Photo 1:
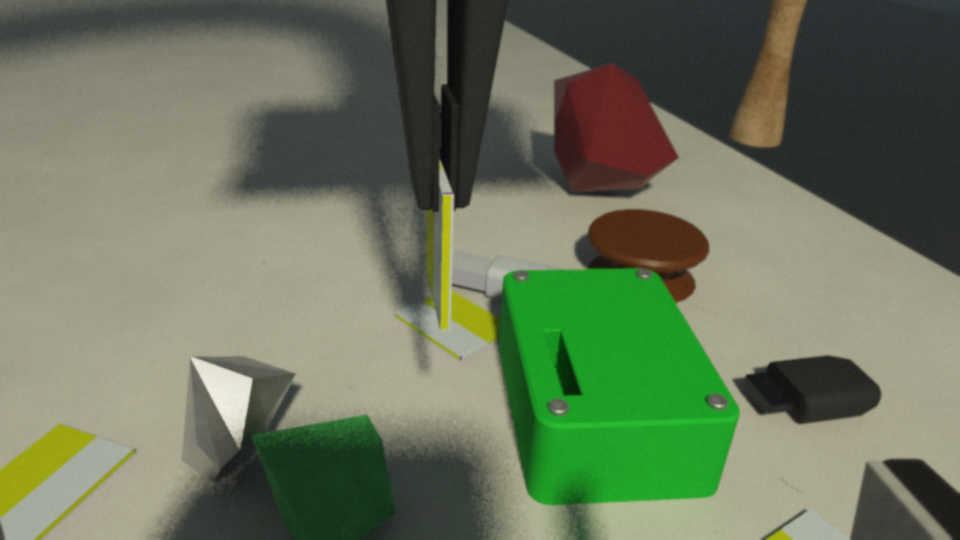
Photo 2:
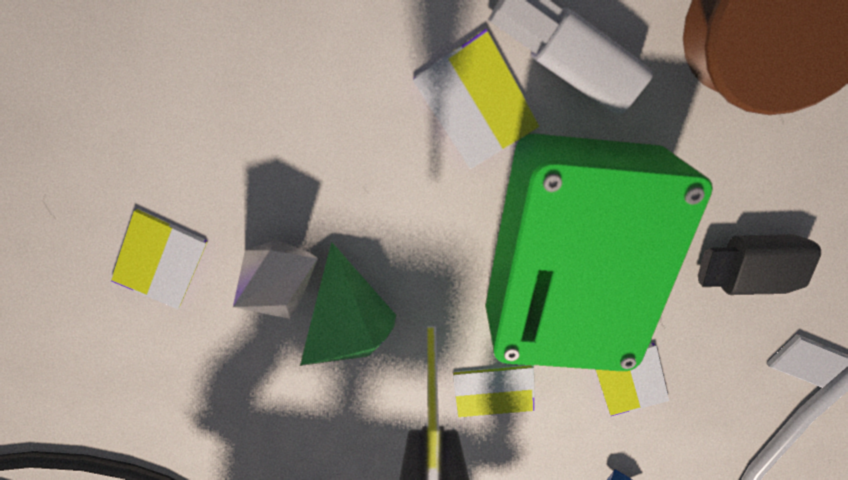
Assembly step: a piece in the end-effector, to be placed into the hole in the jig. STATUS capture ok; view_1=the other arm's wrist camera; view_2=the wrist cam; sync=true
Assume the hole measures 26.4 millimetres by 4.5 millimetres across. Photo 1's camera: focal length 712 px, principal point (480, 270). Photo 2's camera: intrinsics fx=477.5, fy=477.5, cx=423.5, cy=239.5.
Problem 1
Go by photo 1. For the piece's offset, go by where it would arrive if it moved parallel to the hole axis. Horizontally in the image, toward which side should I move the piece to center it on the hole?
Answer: The right.
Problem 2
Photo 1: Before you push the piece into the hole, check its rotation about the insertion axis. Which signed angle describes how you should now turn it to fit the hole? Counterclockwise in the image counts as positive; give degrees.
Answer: -5°
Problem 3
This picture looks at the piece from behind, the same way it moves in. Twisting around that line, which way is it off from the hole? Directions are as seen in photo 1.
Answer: Counterclockwise.
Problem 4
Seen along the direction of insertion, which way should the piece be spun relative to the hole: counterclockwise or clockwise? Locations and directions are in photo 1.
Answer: It should be spun clockwise.
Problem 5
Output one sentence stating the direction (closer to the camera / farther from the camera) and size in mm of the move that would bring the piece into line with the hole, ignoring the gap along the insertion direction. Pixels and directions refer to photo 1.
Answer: Move it 10.0 mm farther from the camera.
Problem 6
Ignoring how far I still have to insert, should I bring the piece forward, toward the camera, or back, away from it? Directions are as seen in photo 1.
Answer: I should bring it back.
